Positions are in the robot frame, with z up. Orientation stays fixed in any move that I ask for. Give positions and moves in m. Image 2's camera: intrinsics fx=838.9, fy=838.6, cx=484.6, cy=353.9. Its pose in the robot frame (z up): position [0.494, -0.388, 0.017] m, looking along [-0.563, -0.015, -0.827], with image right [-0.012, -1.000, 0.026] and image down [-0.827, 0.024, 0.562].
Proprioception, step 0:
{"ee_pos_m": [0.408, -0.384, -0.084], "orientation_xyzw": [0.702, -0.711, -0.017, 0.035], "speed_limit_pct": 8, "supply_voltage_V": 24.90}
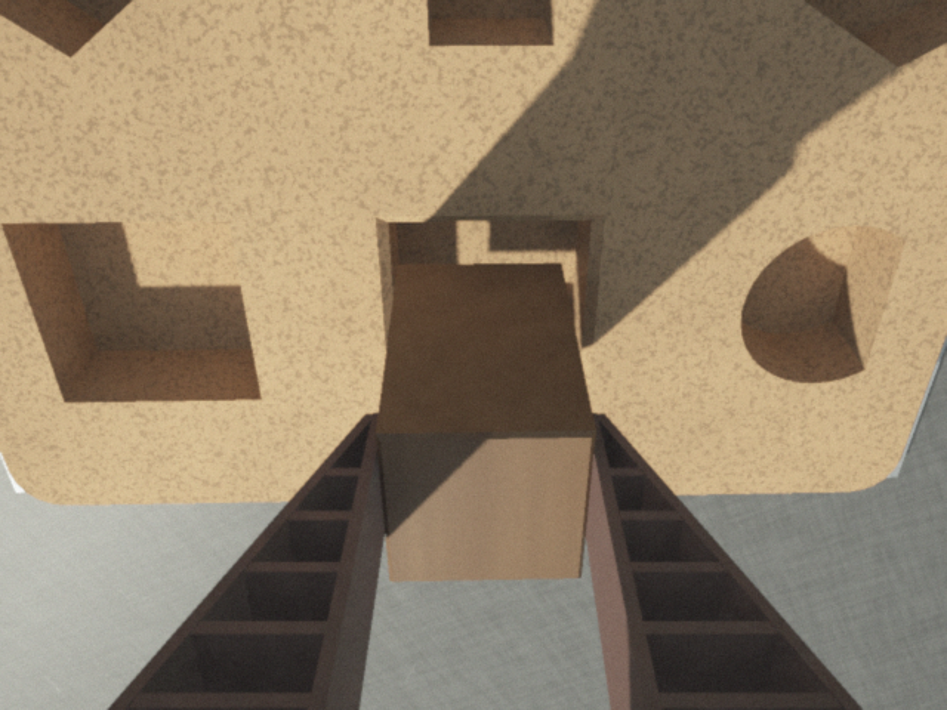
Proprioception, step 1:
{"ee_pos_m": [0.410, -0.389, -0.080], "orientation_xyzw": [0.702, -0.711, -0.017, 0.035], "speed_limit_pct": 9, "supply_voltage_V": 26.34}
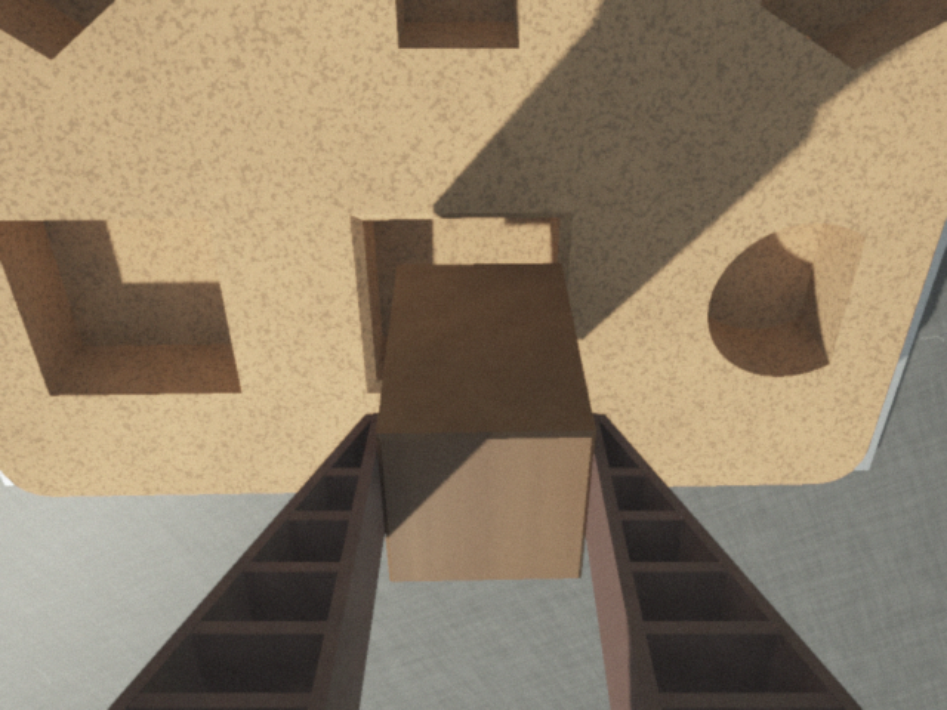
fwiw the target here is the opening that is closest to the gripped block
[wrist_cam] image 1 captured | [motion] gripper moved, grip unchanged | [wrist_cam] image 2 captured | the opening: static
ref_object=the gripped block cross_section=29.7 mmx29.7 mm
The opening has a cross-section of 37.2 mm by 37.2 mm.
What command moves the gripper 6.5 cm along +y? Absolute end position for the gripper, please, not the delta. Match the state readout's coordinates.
[0.410, -0.324, -0.080]
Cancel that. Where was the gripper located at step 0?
[0.408, -0.384, -0.084]
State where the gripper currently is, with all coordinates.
[0.410, -0.389, -0.080]
